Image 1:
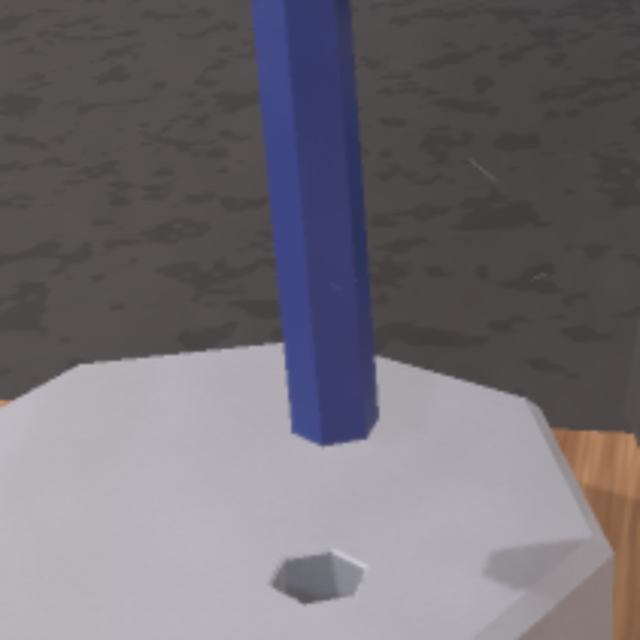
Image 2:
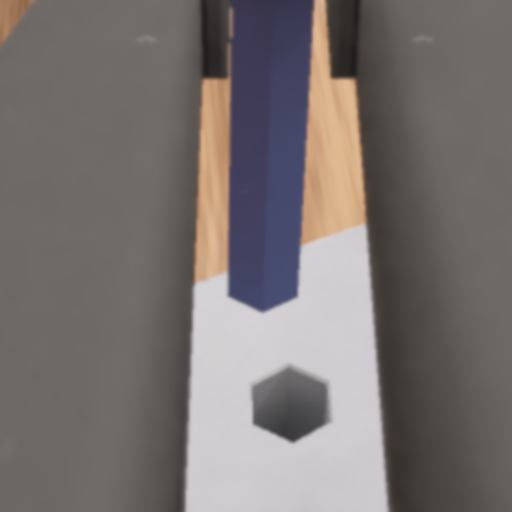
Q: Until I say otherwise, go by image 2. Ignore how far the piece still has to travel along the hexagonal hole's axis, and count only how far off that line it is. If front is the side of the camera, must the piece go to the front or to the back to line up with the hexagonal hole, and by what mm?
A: To the front, 1.1 mm.
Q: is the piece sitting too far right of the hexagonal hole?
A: no
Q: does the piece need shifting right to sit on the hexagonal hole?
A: yes
